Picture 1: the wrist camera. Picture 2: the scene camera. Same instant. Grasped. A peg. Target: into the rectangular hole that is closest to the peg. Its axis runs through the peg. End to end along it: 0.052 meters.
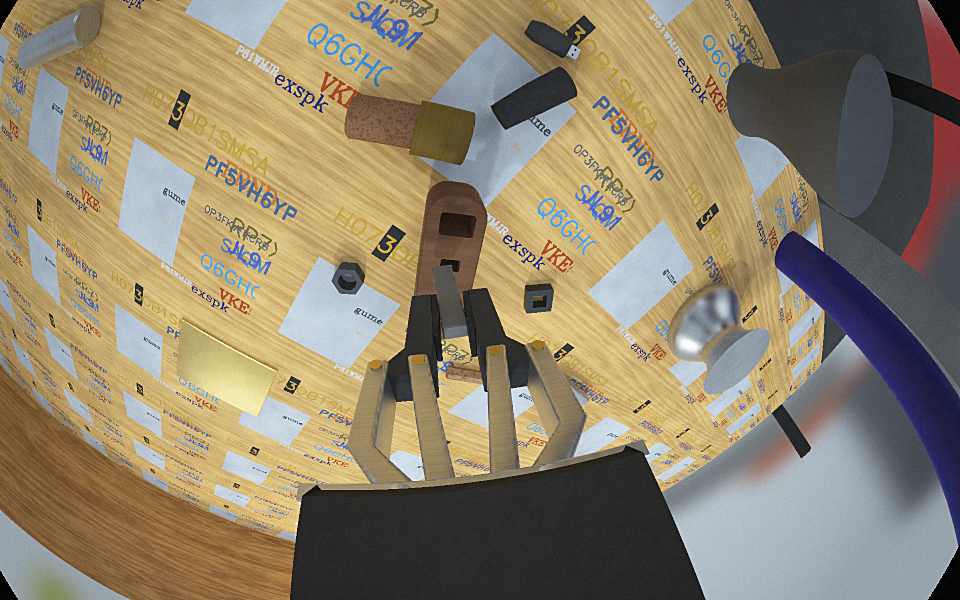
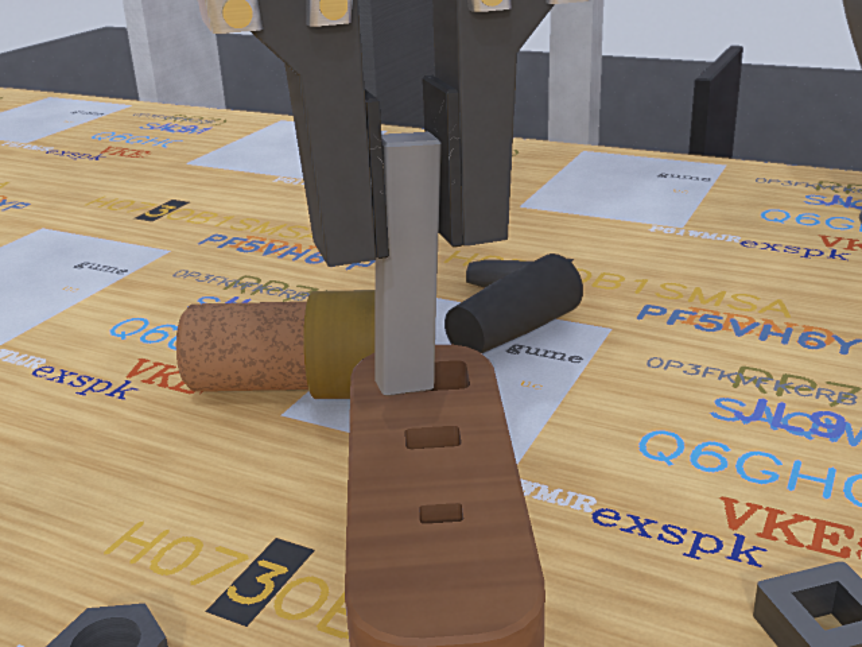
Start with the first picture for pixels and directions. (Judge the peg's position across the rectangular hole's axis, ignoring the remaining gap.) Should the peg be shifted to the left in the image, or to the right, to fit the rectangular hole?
It should be shifted to the right.
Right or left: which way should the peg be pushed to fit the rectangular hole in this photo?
It should be pushed to the right.
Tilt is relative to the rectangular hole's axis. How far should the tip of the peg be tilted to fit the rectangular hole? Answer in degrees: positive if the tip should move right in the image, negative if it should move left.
+4°
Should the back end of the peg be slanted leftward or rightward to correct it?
It should be slanted leftward.
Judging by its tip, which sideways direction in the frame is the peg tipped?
Left
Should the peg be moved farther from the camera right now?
Yes
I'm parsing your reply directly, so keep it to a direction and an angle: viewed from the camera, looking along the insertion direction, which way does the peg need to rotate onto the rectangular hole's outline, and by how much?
clockwise 14°
